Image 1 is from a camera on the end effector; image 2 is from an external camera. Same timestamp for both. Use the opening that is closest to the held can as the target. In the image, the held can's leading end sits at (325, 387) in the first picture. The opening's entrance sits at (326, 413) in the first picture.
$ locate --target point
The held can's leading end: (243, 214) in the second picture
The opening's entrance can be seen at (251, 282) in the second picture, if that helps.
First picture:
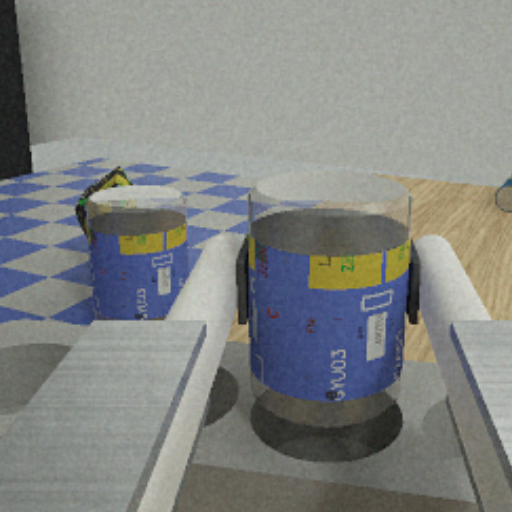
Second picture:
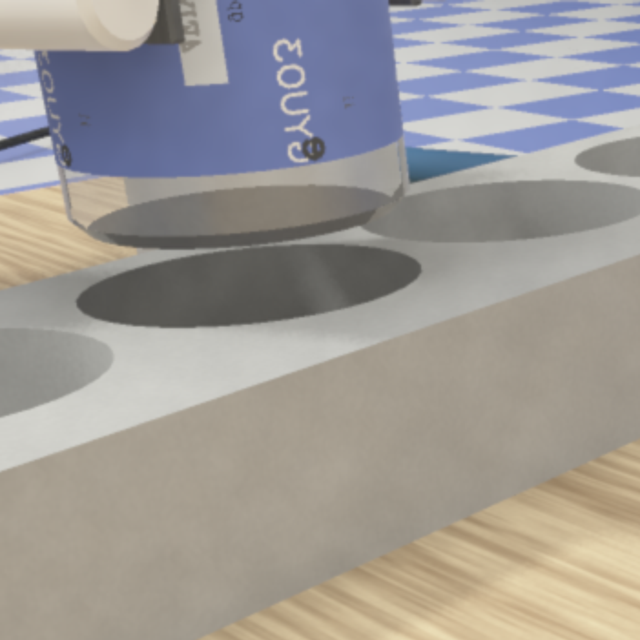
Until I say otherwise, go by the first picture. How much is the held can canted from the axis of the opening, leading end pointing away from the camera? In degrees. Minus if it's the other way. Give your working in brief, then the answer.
If it were straight, the held can would be seen about 59° from end-on
It's seen about 59° from end-on
Its top leans 59 - 59 = 0°
So: 0
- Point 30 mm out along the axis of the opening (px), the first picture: (329, 317)
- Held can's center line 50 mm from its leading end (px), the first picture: (329, 215)
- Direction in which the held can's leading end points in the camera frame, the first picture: [-0.02, 0.96, 0.28]
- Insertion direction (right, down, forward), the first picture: [-0.03, 0.96, 0.29]
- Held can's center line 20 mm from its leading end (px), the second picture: (217, 48)
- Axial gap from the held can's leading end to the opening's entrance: 8.5 mm
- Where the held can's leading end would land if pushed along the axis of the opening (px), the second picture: (254, 281)
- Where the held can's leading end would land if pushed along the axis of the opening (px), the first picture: (324, 413)
